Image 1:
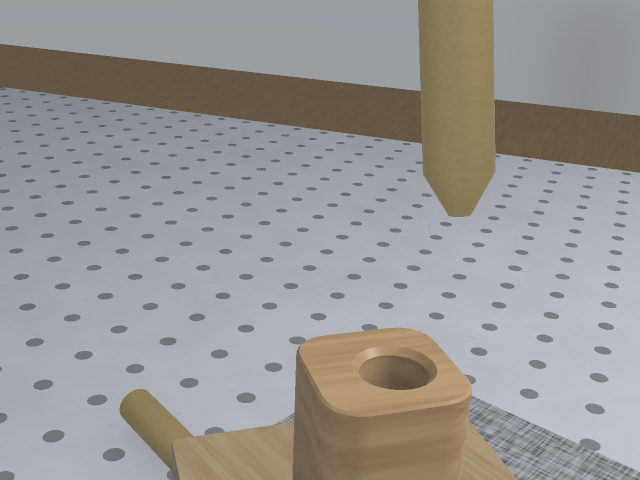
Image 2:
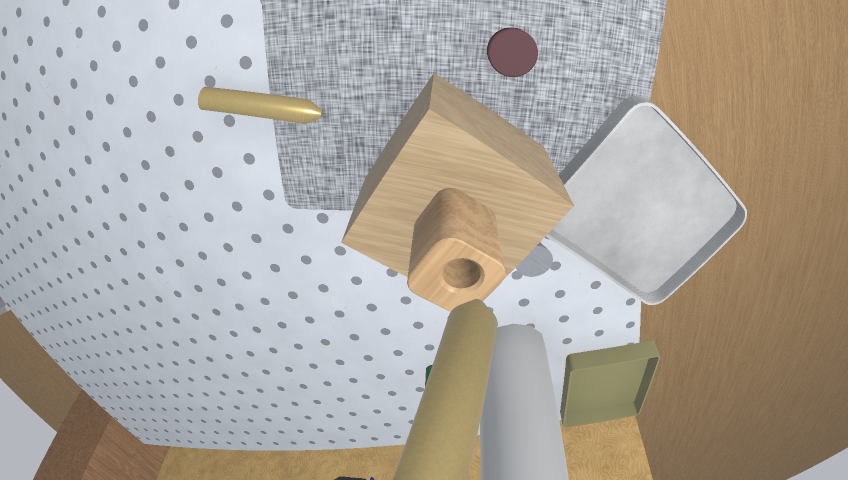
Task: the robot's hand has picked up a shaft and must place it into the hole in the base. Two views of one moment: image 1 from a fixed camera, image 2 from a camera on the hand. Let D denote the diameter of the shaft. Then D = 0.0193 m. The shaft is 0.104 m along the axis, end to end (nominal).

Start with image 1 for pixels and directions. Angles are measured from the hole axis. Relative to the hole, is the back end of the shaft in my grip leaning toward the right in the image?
No
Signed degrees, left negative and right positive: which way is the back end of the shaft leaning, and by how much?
-7.0°
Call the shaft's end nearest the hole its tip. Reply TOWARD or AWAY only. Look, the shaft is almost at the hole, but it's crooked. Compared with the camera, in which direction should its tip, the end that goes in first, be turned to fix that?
AWAY
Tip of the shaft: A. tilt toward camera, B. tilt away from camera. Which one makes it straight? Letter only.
B
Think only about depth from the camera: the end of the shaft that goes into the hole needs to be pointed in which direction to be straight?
Away from the camera
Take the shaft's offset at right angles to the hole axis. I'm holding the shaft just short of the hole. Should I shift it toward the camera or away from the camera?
I should shift it toward the camera.
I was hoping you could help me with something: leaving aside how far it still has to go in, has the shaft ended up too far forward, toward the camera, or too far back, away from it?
back
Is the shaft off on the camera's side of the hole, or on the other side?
the other side
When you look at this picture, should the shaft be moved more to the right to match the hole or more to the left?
left
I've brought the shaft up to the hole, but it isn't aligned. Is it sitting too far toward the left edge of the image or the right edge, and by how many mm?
The right edge, 13.6 mm
